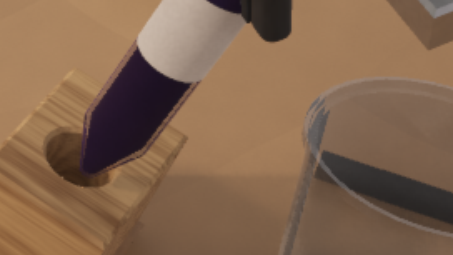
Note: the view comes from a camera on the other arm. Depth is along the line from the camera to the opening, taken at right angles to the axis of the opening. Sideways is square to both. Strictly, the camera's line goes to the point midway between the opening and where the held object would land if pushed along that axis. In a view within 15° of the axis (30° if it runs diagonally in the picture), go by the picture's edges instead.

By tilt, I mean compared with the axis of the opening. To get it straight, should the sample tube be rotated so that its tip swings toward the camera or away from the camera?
Away from the camera
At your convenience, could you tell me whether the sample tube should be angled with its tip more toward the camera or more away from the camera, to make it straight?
Away
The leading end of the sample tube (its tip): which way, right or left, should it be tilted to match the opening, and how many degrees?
Right, 6°
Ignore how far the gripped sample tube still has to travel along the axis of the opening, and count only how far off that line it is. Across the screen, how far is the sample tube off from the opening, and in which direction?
2 mm to the right
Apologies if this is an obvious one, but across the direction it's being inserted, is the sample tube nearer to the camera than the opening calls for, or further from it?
nearer
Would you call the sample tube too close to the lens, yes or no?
Yes
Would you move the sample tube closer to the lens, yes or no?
No
